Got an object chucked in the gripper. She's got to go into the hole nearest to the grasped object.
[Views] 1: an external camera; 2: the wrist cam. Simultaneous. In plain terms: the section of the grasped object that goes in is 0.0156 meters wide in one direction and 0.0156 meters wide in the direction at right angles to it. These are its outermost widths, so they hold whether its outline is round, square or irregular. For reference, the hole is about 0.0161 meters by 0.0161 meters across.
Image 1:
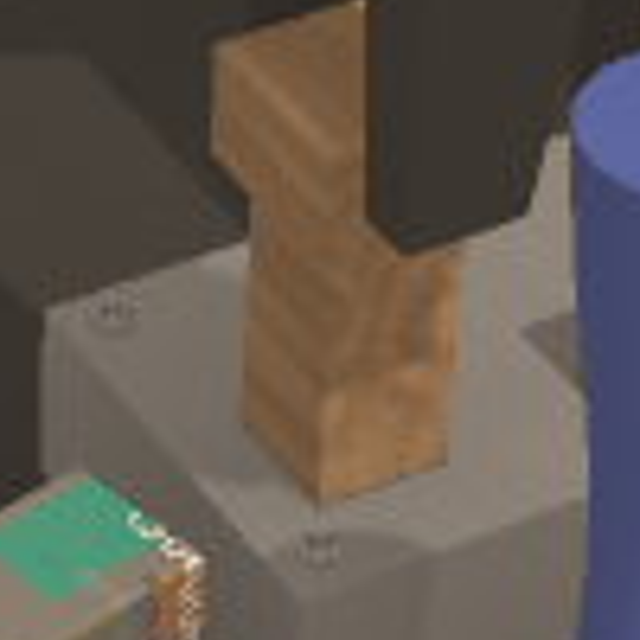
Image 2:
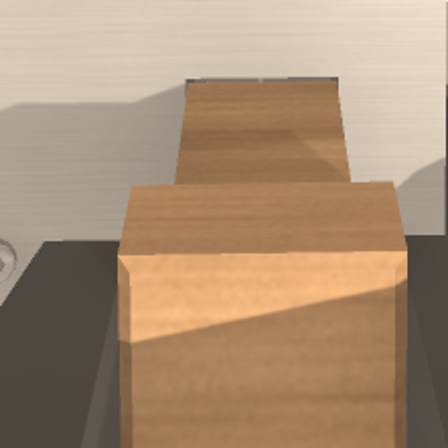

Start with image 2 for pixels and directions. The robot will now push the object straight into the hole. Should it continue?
Yes. It's lined up and straight, so push it straight in.
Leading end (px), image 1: [342, 440]
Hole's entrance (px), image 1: [344, 440]
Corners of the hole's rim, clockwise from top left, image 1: [238, 420], [368, 374], [450, 461], [318, 509]
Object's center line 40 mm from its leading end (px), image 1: [363, 131]
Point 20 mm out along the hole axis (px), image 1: [354, 290]
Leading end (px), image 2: [262, 153]
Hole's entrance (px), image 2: [262, 151]
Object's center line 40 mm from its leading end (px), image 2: [263, 341]
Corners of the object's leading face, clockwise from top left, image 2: [187, 82], [336, 81], [336, 222], [189, 224]
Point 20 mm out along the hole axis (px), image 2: [263, 232]
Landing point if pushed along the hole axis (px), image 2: [262, 152]
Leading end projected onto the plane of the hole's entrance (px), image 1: [342, 441]
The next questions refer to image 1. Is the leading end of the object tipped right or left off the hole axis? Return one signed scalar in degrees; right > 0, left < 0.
0
